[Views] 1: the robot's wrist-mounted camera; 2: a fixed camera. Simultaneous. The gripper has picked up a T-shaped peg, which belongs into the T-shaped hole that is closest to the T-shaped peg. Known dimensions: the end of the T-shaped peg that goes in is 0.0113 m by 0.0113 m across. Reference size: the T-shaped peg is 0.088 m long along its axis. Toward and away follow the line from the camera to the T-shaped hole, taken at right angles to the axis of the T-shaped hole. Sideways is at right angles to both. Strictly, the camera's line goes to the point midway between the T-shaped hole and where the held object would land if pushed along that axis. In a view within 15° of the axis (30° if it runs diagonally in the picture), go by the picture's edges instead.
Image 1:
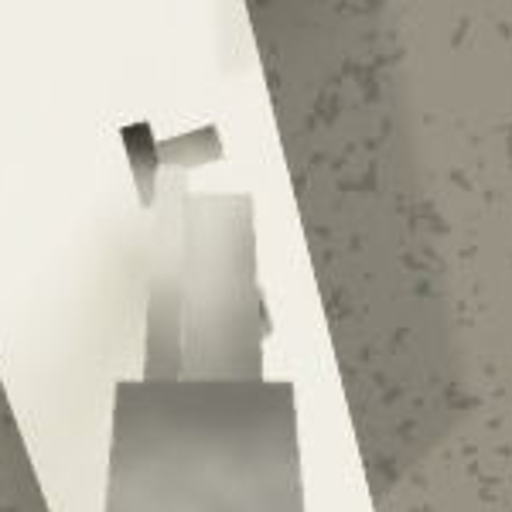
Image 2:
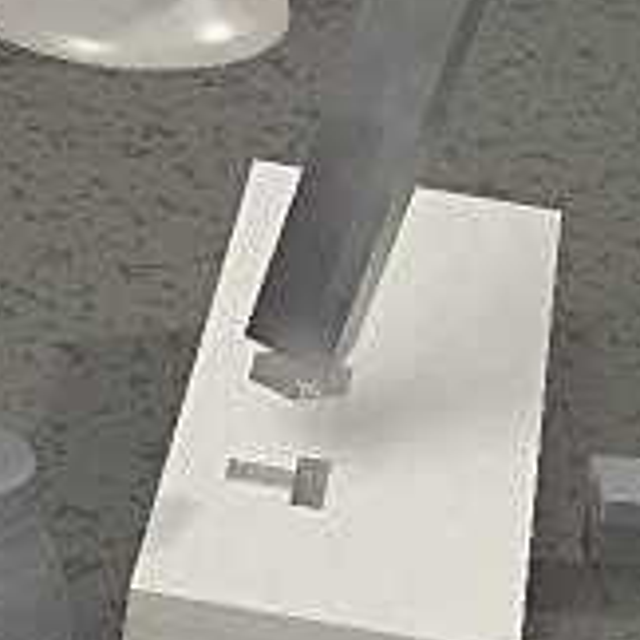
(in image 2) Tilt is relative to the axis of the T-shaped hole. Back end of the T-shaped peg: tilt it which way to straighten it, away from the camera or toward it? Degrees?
Away from the camera, 8.2°
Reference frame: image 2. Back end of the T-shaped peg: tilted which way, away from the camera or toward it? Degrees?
Toward the camera, 8.2°
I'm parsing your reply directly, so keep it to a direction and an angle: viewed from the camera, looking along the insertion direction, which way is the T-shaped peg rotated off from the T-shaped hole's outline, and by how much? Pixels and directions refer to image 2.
clockwise 14.7°
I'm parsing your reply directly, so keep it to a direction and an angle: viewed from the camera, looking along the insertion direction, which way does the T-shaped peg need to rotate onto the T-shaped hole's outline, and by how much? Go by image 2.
counterclockwise 14.7°
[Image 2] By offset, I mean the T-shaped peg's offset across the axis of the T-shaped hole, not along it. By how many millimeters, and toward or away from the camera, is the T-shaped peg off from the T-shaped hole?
0.9 mm toward the camera.
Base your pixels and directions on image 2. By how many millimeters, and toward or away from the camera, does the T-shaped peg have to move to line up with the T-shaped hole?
0.9 mm away from the camera.
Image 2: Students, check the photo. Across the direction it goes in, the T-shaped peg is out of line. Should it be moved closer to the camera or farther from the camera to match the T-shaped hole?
Farther
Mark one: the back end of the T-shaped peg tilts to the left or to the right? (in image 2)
right
